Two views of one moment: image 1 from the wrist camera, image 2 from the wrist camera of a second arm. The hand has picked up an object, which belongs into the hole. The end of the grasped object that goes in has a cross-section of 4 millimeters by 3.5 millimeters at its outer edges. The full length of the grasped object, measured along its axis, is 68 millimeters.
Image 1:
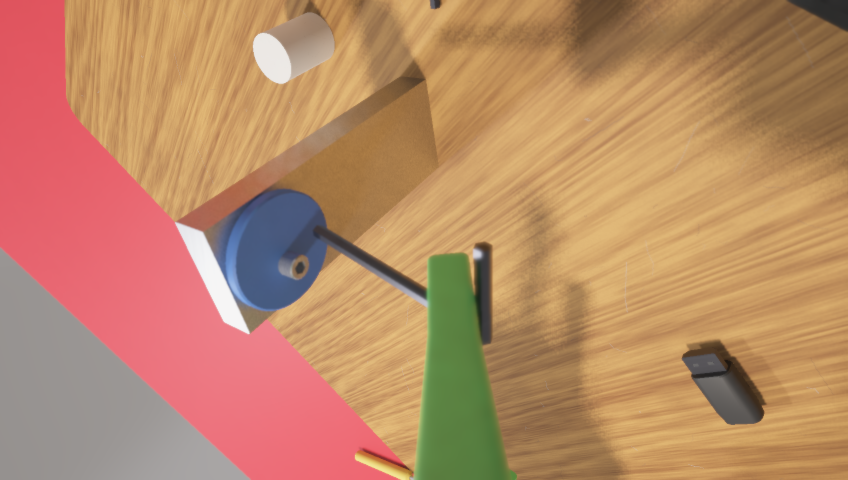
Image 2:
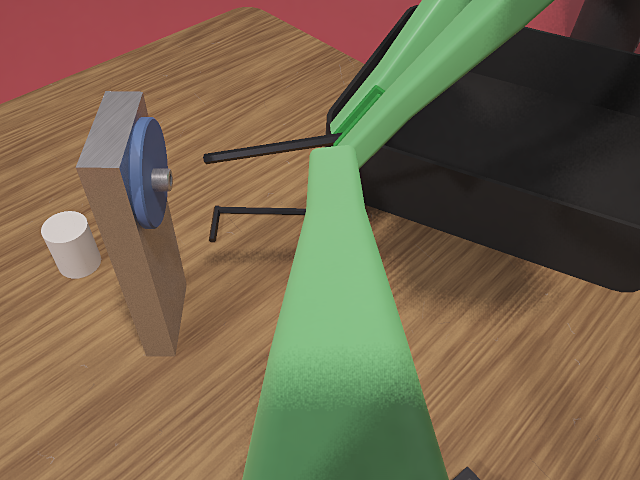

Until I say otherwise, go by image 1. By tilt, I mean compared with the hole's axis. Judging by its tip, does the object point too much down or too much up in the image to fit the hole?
up
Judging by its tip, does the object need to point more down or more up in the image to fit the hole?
down
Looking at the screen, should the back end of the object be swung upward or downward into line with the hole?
upward
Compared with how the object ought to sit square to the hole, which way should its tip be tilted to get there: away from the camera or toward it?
Toward it
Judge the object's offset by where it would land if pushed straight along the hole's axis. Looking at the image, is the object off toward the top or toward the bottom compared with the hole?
It's off toward the top of the image.
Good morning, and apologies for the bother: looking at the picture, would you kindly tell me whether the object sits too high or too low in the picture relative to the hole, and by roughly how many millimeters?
Too high, by 12.5 mm
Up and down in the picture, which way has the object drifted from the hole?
Up
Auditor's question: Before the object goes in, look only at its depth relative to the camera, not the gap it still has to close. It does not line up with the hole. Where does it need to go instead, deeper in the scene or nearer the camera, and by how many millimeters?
Deeper in the scene, 9.4 mm
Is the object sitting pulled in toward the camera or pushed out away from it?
Pulled in toward the camera, 9.4 mm.
